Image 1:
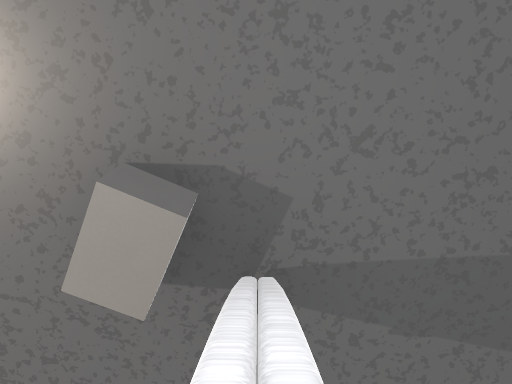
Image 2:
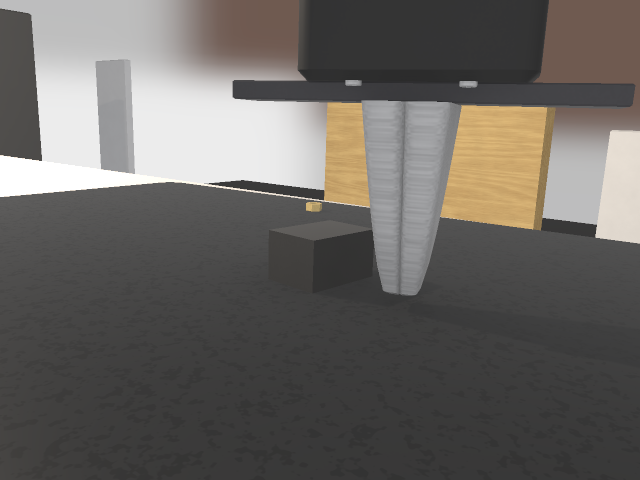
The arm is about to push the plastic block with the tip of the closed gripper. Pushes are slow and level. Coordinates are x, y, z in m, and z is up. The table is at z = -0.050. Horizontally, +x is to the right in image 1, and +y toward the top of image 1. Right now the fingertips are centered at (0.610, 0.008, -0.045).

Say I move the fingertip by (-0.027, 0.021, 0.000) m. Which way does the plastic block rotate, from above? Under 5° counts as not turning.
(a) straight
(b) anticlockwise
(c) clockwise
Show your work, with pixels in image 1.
The push goes from (257, 290) to (167, 230).
In image 1, it goes mostly left.
The center of mass is at (133, 239). Projected to the push's height, it's at (138, 232).
The push's line passes above the center of mass.
Pushing left, above the center of mass, turns it counterclockwise.
Answer: b
